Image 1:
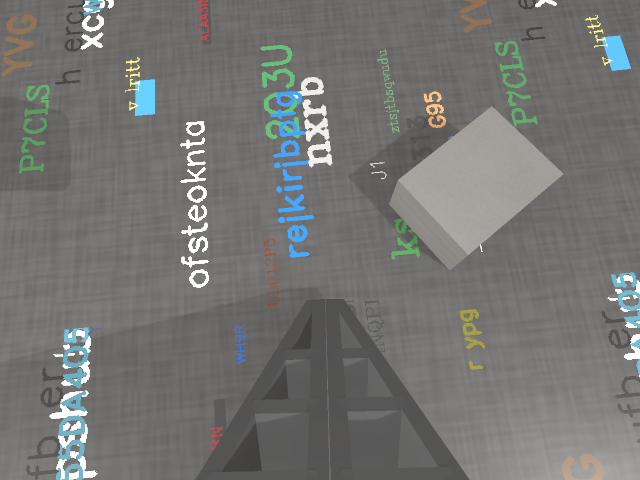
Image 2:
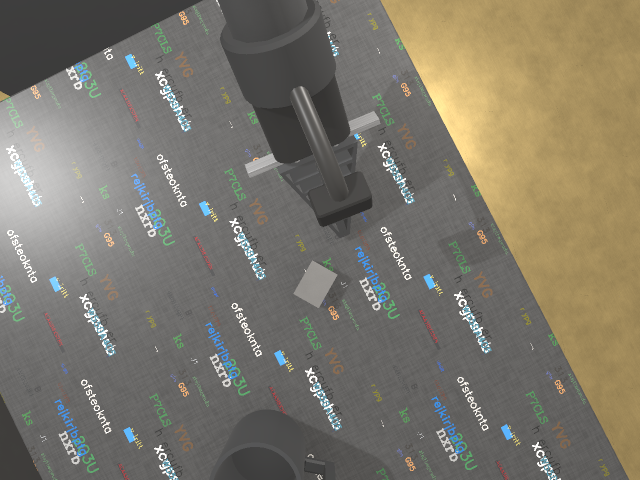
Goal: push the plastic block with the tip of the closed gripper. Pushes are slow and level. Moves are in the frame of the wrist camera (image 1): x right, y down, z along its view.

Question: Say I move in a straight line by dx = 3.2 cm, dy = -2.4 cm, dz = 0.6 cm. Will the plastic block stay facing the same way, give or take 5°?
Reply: Yes.
